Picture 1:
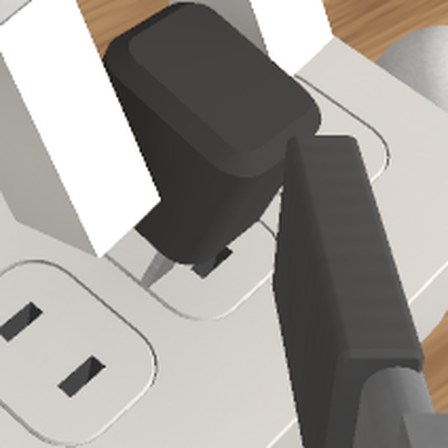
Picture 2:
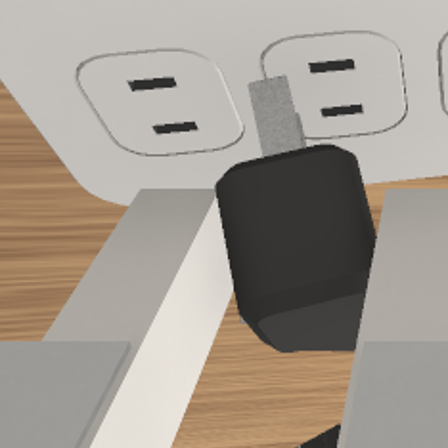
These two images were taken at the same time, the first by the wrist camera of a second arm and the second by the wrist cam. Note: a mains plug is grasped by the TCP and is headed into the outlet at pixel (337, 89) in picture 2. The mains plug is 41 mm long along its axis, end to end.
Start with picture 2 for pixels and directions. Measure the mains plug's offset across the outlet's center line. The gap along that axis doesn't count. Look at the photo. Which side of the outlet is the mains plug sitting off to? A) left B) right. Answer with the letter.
A
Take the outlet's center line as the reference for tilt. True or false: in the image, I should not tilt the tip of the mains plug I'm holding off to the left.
True
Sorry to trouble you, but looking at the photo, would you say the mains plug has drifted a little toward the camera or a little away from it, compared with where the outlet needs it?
toward
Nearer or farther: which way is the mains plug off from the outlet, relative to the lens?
Nearer
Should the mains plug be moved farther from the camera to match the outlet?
Yes
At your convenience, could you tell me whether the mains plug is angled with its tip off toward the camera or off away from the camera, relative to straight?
Toward
